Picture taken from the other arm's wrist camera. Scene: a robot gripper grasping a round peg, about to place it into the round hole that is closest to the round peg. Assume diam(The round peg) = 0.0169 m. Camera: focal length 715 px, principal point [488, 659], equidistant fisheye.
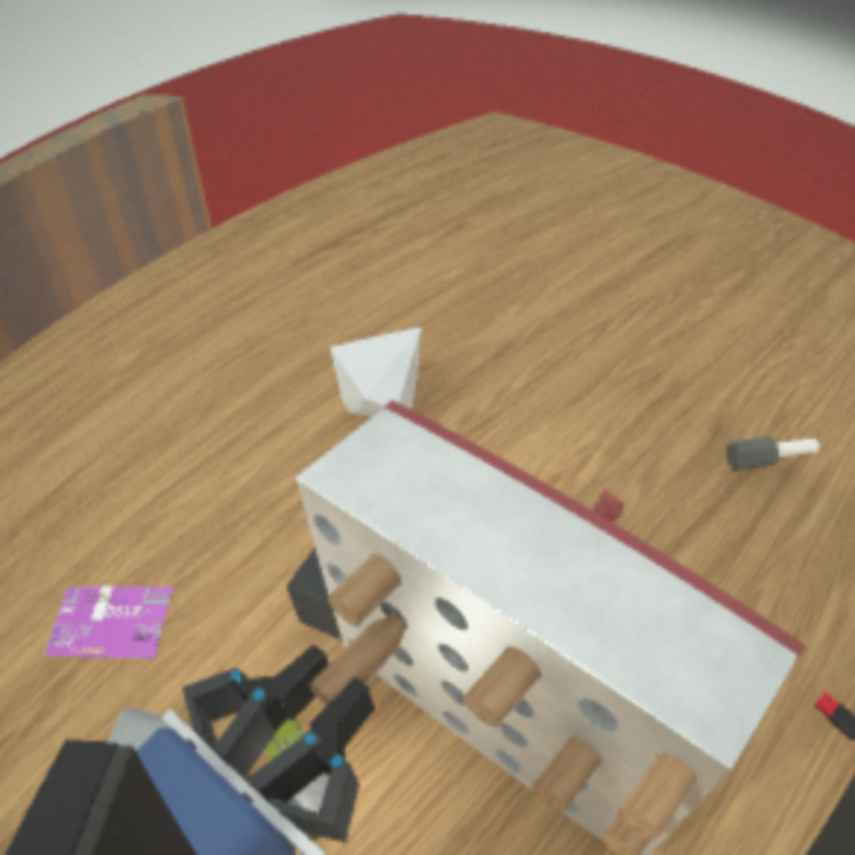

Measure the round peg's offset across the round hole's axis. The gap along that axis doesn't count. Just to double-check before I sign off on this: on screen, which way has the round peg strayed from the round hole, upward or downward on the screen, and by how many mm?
Downward, 3.6 mm
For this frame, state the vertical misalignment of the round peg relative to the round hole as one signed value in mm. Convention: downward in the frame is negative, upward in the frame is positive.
-3.6 mm
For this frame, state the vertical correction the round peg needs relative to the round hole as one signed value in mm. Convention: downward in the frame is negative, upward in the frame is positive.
+3.6 mm
